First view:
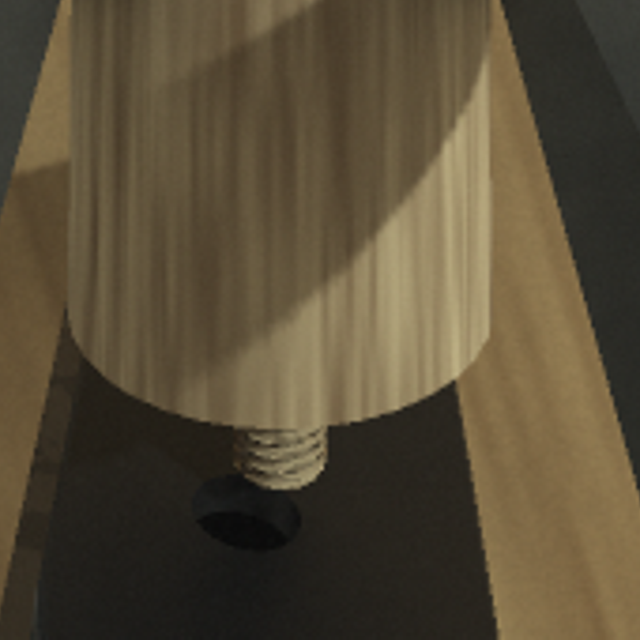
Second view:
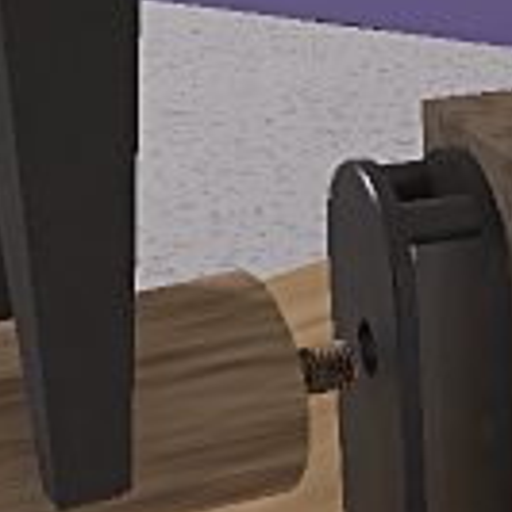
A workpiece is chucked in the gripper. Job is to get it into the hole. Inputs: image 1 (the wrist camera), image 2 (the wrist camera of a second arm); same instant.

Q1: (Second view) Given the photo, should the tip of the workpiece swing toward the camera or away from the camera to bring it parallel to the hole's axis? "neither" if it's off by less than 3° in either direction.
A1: toward

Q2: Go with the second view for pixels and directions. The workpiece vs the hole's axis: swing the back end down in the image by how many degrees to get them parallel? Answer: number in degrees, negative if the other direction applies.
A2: -3

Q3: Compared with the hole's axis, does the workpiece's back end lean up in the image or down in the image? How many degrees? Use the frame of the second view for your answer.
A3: down, 3°

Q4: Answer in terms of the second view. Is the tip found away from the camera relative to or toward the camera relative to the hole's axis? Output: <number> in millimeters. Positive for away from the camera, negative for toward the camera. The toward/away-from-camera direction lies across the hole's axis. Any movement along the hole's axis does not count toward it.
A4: 2

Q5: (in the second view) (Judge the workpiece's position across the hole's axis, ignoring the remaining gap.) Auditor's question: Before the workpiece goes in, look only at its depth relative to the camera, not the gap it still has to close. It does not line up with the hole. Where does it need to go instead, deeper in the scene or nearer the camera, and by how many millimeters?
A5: Nearer the camera, 2 mm
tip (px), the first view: [280, 461]
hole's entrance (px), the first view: [246, 511]
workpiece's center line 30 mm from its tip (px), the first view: [280, 8]
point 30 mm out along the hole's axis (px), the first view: [332, 57]
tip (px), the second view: [345, 362]
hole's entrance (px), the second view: [367, 348]
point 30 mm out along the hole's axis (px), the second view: [114, 388]
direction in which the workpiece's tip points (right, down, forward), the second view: [0.87, -0.21, 0.45]
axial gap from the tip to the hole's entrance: 2 mm
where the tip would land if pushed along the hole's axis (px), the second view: [363, 360]
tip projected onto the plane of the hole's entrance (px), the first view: [274, 494]

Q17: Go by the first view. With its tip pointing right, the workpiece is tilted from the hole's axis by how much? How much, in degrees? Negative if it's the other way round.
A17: 10
